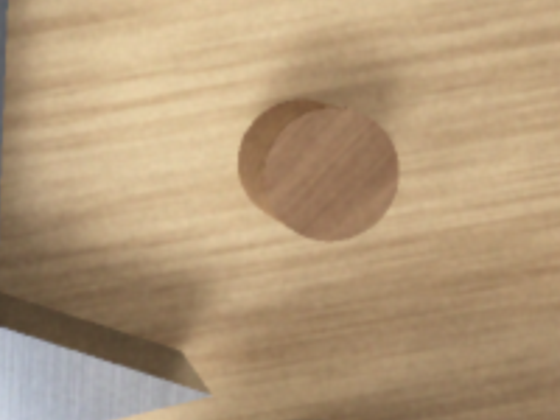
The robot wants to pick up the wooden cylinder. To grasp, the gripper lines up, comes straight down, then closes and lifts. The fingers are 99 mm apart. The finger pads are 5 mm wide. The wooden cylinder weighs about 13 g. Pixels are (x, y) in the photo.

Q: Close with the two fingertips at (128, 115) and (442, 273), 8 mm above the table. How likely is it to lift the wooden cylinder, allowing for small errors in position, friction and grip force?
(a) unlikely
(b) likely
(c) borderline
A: c
